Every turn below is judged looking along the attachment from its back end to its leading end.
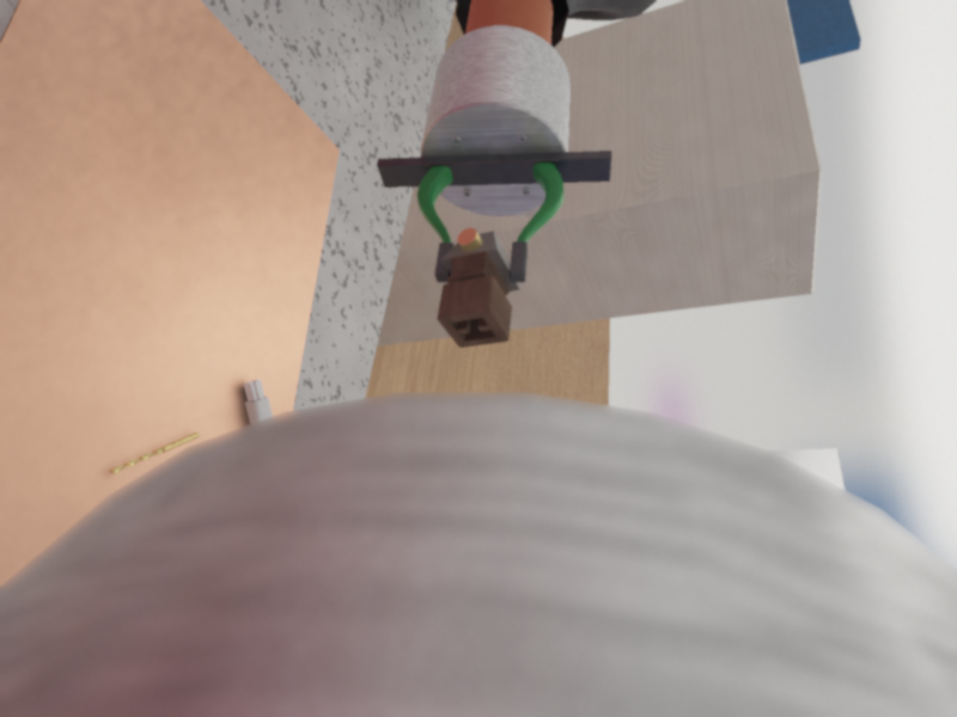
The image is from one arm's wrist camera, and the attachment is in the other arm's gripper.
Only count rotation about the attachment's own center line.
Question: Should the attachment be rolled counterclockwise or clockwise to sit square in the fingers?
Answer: counterclockwise
